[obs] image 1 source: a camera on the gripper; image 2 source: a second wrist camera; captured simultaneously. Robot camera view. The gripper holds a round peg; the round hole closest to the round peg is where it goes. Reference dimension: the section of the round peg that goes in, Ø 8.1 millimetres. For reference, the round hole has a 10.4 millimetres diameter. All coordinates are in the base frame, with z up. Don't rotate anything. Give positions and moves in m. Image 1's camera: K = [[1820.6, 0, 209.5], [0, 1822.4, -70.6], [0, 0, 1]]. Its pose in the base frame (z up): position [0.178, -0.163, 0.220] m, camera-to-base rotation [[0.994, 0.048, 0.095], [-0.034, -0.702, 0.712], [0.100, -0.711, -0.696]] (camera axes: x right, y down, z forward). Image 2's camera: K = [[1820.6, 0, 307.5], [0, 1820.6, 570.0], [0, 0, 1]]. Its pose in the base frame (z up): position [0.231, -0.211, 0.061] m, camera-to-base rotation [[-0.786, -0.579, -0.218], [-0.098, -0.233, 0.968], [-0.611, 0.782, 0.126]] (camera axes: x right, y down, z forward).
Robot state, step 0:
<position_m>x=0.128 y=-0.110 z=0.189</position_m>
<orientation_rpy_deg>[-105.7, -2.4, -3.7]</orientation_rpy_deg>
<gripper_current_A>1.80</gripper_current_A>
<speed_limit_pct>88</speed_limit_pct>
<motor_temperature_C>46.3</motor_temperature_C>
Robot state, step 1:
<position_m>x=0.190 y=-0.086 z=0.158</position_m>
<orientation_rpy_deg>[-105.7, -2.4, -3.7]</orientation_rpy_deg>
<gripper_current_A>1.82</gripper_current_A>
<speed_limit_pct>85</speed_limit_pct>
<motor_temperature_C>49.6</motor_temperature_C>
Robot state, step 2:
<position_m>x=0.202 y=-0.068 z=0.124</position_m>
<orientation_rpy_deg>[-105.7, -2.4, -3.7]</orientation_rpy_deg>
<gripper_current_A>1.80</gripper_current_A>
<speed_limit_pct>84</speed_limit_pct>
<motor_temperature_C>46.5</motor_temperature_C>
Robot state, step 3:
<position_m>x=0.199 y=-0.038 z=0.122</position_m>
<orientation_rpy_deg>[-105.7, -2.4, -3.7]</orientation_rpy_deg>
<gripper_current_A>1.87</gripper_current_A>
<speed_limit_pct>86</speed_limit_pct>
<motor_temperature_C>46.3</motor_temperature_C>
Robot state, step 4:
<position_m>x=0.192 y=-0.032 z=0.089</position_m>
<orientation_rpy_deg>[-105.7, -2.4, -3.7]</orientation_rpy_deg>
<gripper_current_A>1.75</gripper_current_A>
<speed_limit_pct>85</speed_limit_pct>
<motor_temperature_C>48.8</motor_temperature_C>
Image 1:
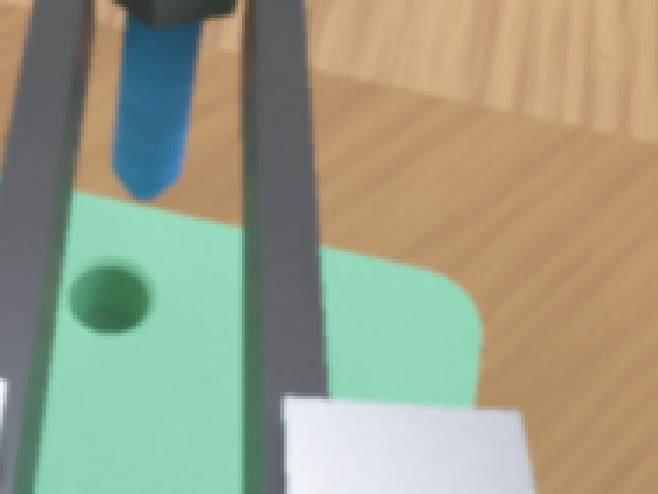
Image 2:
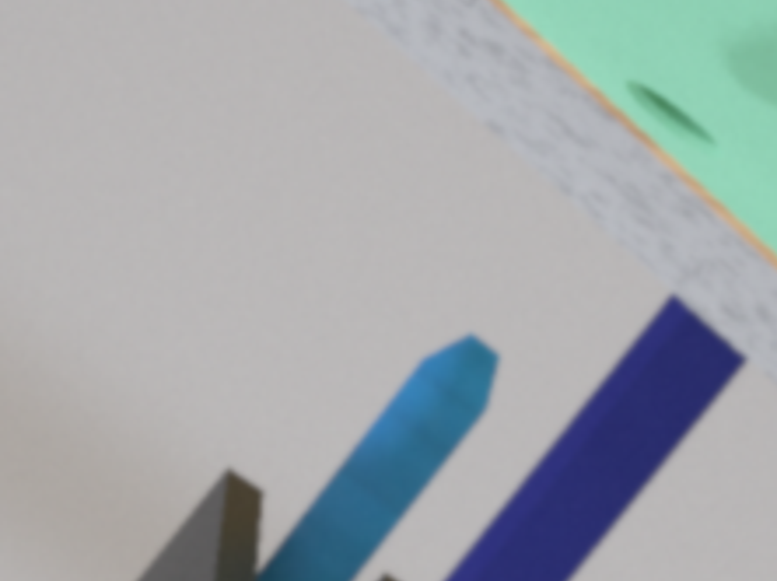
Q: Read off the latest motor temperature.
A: 48.8 C
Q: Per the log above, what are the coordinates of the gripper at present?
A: x=0.192 y=-0.032 z=0.089
